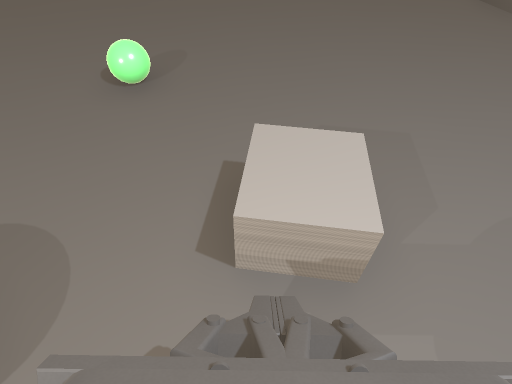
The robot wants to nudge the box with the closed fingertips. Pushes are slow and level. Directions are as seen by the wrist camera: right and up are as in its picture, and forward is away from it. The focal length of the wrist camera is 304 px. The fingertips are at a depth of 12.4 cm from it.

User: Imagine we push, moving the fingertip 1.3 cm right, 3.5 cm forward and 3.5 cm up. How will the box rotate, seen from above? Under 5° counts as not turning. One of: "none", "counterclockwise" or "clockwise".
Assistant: none

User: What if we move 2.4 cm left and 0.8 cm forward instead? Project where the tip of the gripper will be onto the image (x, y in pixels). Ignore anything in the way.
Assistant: (218, 303)
